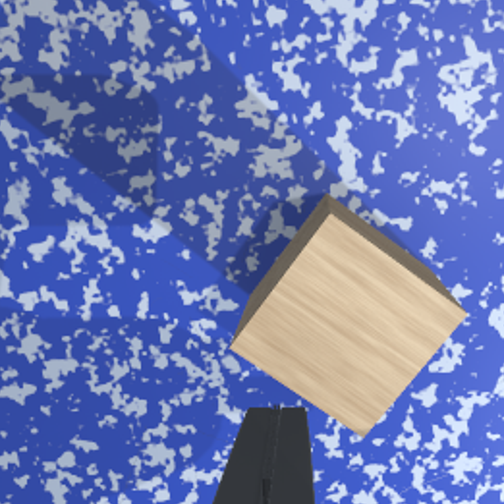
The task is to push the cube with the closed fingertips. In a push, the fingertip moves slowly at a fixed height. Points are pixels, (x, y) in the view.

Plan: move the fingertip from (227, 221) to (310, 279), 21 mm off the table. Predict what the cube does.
It slides along with almost no turn.
